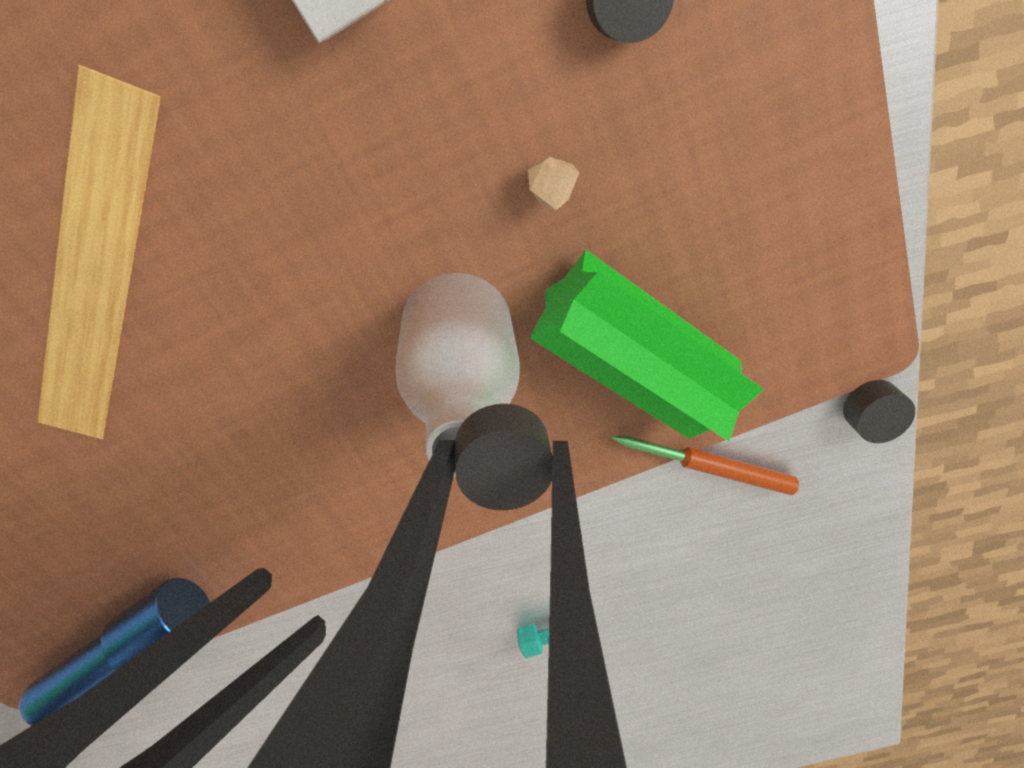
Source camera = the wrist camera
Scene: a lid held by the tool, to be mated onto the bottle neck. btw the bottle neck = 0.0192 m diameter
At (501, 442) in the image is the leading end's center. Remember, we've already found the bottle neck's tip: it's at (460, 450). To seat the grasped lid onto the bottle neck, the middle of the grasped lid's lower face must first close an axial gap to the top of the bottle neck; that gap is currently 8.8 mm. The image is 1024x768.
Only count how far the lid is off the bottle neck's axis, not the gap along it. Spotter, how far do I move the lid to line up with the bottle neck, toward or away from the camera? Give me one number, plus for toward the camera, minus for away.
-7.5 mm
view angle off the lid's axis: 34.8°
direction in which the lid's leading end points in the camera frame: [-0.07, -0.49, 0.87]
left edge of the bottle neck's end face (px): (425, 452)
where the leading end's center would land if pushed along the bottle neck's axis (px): (499, 424)

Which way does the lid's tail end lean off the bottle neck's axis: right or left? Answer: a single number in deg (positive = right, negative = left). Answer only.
-0.5
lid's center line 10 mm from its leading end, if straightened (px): (504, 465)

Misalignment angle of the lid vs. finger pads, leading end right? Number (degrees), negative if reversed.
-7.6

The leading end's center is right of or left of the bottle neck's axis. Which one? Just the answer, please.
right

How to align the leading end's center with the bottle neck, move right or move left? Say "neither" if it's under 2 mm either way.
left

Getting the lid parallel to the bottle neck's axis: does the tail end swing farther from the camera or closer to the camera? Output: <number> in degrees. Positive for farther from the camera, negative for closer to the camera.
-0.2
